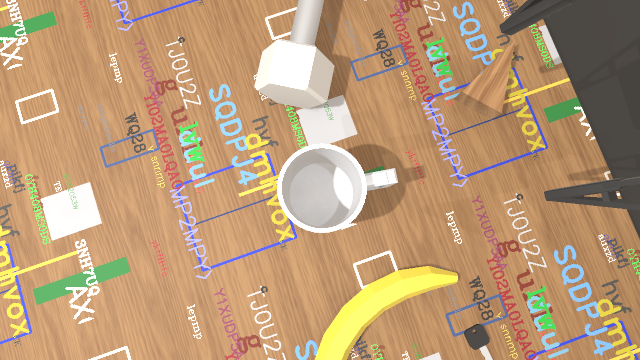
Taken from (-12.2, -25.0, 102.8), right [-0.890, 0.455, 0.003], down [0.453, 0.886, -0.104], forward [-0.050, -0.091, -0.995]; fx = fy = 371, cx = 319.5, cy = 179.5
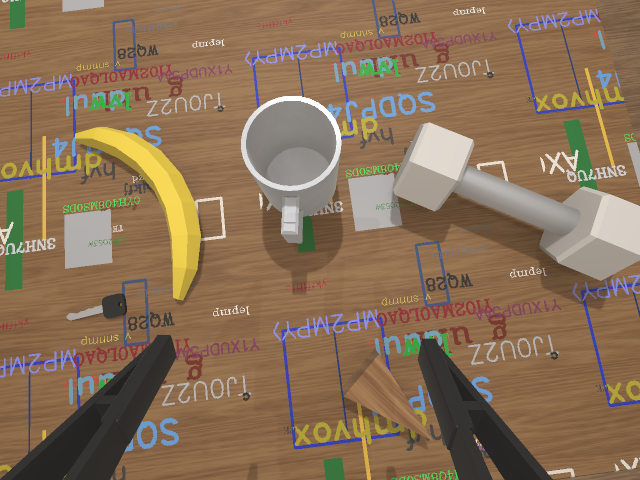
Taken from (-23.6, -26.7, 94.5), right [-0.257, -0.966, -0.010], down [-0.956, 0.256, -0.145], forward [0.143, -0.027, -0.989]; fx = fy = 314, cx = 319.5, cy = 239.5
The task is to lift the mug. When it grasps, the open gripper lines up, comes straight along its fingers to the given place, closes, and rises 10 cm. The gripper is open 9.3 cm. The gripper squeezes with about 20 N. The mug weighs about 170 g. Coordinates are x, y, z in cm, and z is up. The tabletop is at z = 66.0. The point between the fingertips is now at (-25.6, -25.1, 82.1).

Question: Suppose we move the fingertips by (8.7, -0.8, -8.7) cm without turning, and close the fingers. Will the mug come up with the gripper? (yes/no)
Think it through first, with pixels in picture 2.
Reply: Open fingertips: (220, 193) and (354, 194)
Their height above the table: 7.4 cm
Way in: clear.
The fingers overlap it by 0.4 cm from their tips.
They only catch its edge, so the first finger pushes it aside.
Answer: no

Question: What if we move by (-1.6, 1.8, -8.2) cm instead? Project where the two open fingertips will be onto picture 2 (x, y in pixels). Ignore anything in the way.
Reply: (213, 353) and (360, 355)

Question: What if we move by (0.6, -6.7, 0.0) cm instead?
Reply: (339, 283) and (579, 286)
